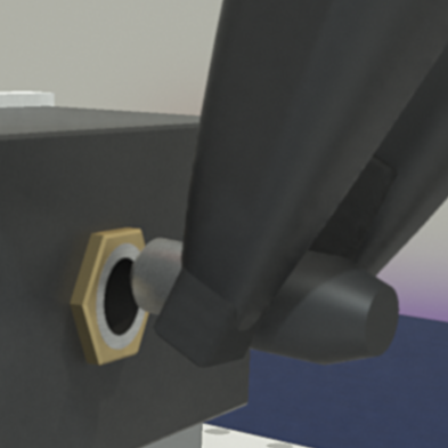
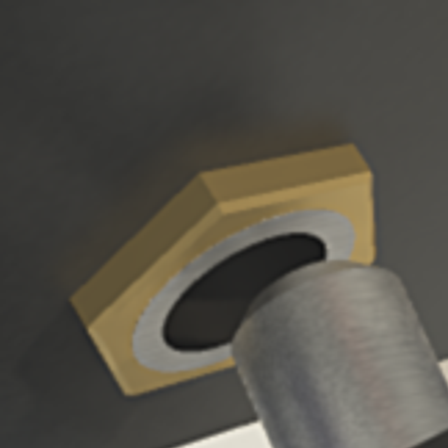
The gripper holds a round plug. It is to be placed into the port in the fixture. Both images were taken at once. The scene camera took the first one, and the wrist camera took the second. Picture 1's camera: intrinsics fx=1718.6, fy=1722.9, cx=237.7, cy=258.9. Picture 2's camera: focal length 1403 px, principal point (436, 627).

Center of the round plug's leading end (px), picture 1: (145, 273)
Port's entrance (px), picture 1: (122, 296)
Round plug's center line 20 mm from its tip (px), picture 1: (271, 298)
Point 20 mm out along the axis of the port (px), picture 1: (256, 311)
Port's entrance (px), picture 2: (245, 294)
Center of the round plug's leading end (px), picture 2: (306, 296)
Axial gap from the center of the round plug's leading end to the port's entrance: 2.9 mm
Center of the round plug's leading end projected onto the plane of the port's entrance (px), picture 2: (279, 254)
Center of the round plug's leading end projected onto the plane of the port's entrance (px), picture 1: (126, 271)
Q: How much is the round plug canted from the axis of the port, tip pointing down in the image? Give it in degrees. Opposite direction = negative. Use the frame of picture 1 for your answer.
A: -4
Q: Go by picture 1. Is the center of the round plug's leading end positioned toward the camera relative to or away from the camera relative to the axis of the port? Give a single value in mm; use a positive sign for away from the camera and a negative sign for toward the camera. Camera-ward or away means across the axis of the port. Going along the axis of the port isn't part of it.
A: 0.4
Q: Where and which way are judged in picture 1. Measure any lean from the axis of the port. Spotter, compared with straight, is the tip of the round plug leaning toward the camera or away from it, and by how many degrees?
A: Away from the camera, 6°
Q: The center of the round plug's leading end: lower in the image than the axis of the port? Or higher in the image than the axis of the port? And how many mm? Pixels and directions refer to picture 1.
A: 3.4 mm higher
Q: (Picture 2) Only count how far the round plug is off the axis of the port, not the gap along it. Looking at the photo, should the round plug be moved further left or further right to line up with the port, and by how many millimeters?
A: Further left, 2.8 mm
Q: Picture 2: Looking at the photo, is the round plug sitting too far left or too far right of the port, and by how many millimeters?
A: Too far right, 2.8 mm
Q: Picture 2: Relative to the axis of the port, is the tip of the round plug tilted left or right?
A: Right
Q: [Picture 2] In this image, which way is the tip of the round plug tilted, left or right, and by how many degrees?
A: Right, 8 degrees
